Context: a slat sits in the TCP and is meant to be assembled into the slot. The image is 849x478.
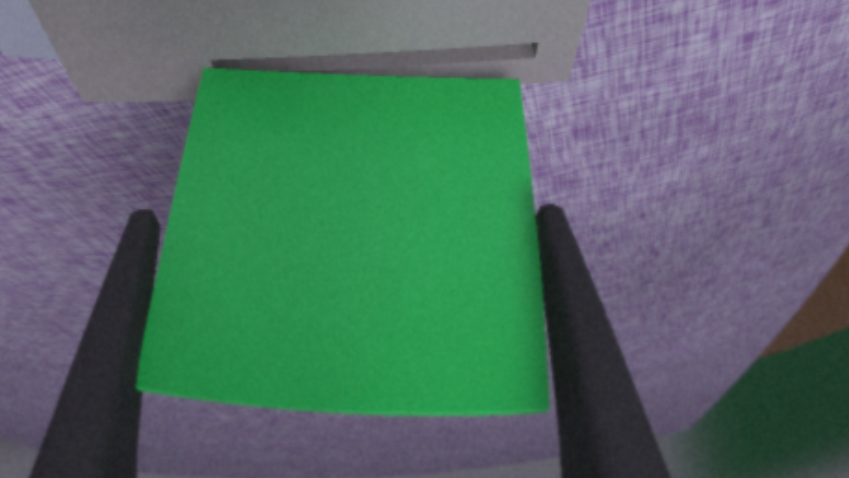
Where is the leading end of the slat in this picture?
(360, 78)
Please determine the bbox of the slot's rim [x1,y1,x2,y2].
[210, 42, 538, 74]
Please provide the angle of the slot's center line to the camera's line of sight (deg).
51°
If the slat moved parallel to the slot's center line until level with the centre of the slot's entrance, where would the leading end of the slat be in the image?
(360, 69)
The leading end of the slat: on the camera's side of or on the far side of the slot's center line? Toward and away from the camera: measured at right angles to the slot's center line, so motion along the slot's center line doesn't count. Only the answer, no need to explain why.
Far side
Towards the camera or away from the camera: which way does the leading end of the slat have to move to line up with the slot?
Towards
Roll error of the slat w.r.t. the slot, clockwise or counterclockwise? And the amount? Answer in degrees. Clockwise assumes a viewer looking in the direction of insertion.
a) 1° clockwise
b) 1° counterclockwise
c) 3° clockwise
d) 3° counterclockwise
c
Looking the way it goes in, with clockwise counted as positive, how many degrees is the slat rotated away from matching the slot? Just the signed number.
+3
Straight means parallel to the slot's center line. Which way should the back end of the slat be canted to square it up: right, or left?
It should be canted right.
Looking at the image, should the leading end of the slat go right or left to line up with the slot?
Right
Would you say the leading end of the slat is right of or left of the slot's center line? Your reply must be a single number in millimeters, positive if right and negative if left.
-2
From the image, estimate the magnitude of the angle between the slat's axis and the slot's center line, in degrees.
4°
